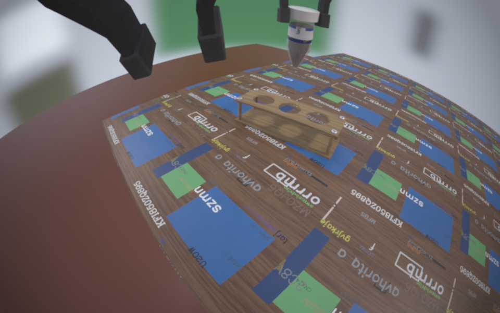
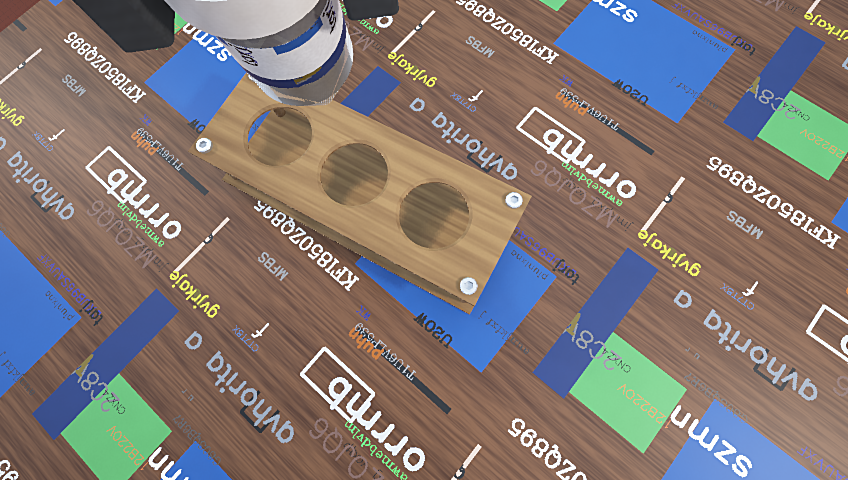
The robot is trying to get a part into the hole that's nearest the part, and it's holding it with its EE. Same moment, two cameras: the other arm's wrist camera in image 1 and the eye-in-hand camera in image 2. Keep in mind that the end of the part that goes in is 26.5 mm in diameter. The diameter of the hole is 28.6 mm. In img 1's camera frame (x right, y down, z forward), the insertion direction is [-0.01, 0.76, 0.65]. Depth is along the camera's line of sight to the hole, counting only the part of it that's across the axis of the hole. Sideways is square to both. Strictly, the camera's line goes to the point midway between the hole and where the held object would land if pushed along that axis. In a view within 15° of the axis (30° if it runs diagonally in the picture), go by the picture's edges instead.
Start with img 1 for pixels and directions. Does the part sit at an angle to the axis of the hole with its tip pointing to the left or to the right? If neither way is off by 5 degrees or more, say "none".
none
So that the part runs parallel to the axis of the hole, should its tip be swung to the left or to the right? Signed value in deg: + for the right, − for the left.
3
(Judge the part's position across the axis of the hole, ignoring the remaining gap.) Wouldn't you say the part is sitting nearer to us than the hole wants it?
No
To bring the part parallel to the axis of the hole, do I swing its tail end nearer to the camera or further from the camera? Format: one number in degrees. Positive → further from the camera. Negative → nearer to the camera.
10
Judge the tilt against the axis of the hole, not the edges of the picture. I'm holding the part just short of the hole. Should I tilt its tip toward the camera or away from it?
Toward the camera.
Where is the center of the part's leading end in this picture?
(295, 66)
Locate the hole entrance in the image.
(289, 107)
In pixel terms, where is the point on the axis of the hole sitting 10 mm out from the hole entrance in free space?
(290, 100)
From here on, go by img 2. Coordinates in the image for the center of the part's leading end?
(322, 95)
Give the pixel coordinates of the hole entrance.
(353, 172)
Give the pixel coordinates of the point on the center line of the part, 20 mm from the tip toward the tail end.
(305, 62)
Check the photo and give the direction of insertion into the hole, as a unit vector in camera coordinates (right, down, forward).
[0.04, 0.27, 0.96]
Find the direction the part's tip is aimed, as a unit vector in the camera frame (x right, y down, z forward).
[0.00, 0.10, 1.00]
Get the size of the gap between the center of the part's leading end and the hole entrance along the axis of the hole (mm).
52
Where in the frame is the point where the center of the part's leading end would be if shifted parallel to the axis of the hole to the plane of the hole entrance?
(355, 167)
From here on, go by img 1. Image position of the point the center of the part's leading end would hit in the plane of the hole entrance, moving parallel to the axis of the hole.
(290, 106)
